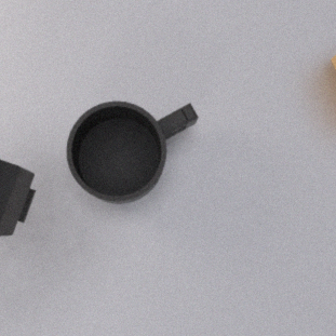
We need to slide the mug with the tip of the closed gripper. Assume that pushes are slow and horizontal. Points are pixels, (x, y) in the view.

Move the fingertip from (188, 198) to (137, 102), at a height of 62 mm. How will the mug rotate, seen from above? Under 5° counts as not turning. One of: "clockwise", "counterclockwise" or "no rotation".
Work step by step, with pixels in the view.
In the view, it goes mostly up.
The center of mass is at (125, 151).
The push's line passes right of the center of mass.
Pushing up, right of the center of mass, turns it counterclockwise.
Answer: counterclockwise
